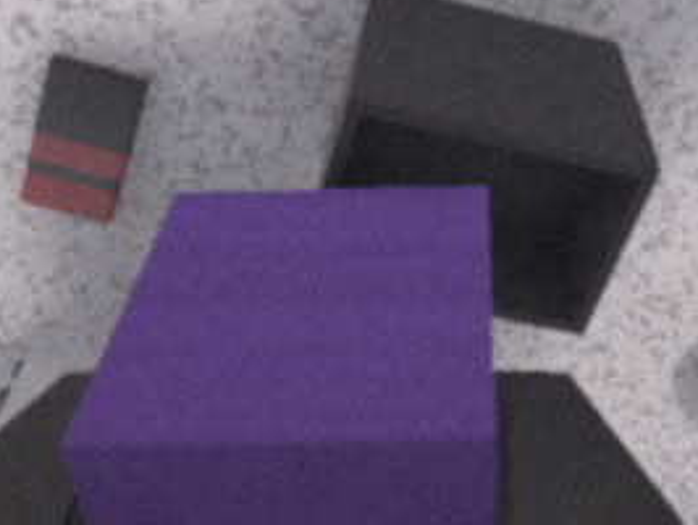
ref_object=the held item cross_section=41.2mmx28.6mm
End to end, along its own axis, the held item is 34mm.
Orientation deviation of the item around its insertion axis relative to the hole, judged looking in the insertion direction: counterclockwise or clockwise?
counterclockwise

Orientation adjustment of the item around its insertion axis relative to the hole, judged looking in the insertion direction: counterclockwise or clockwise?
clockwise

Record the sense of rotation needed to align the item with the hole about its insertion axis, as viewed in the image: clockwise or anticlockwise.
clockwise

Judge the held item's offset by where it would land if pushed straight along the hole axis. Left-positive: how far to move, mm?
-18.9 mm
